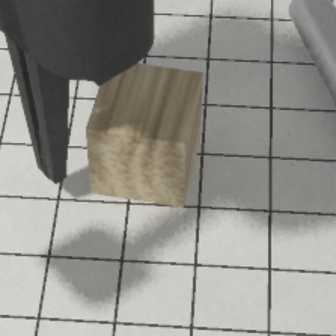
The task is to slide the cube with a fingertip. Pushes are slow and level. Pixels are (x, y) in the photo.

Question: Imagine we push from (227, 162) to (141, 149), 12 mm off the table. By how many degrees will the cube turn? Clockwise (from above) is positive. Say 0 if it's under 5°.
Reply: 0
